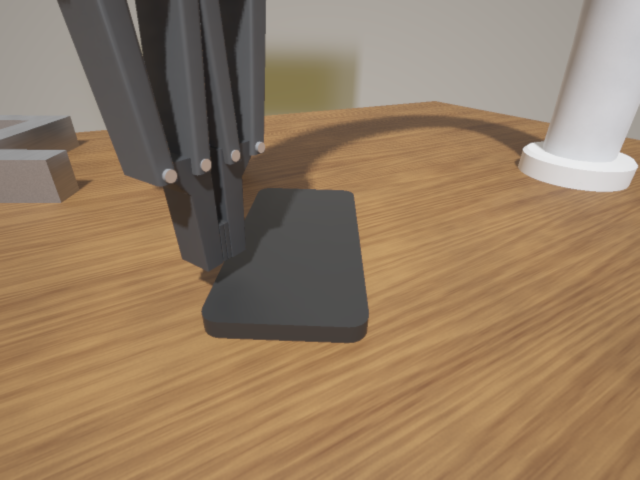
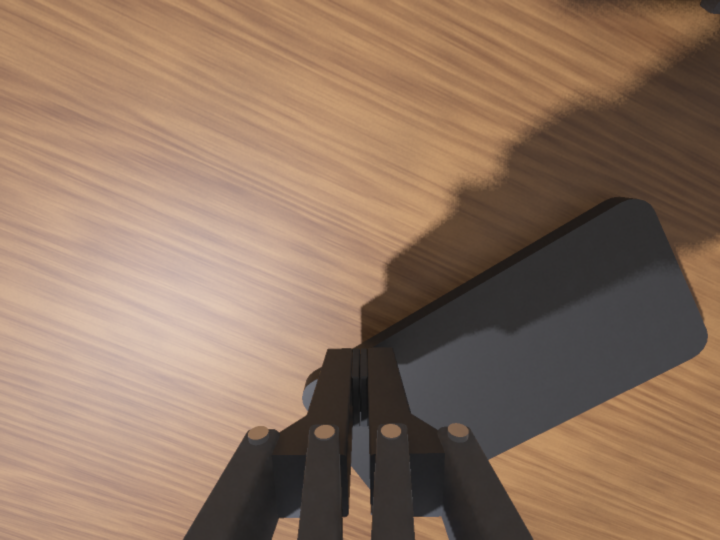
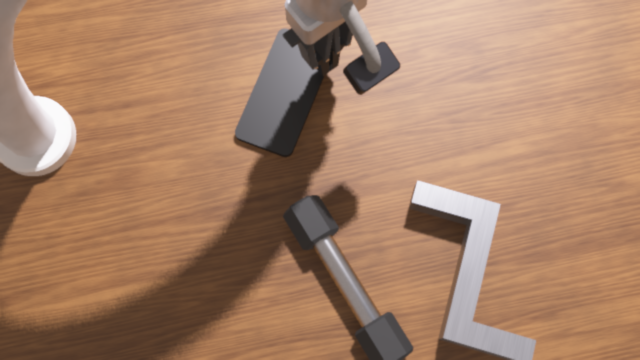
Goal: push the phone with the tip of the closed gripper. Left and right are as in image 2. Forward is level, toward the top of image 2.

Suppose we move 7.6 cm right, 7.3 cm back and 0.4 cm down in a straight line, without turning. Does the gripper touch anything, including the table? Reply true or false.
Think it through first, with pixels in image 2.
Path of the gripper's tip: [360, 370] to [544, 522]
Height above the table: 2.1 cm to 1.7 cm
Nothing is in the way.
Answer: false
